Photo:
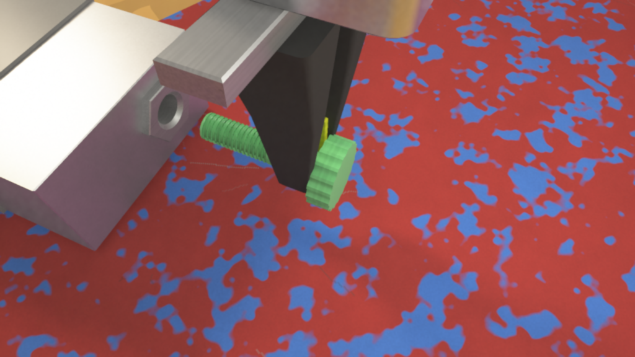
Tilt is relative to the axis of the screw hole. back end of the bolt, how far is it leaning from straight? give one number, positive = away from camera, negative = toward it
+2°
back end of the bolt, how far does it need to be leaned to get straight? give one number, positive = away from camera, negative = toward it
-2°
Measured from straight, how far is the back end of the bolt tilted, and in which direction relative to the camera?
2°, away from the camera
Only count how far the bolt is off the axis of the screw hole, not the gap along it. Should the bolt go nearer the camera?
No
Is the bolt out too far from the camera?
No
